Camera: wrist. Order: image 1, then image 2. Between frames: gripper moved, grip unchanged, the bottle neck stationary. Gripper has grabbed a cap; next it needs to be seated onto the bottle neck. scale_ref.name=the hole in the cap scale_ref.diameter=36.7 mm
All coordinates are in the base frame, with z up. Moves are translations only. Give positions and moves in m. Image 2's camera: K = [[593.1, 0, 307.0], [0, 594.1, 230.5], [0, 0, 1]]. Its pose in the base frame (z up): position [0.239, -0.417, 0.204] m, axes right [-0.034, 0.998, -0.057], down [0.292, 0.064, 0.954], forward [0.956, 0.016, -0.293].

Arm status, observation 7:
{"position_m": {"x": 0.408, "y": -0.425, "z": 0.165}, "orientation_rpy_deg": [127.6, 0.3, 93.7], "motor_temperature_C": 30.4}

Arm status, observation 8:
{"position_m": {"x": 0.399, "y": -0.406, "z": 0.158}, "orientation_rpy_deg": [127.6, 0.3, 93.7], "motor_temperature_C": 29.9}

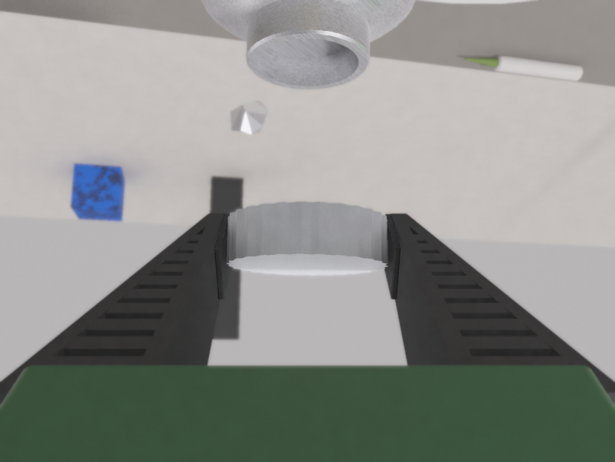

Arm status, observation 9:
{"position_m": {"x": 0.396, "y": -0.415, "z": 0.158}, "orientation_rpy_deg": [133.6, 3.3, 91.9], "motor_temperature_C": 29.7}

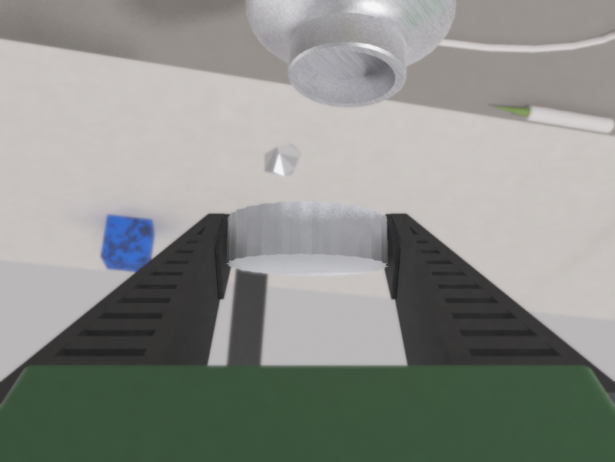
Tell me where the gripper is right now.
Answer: {"x": 0.396, "y": -0.415, "z": 0.158}
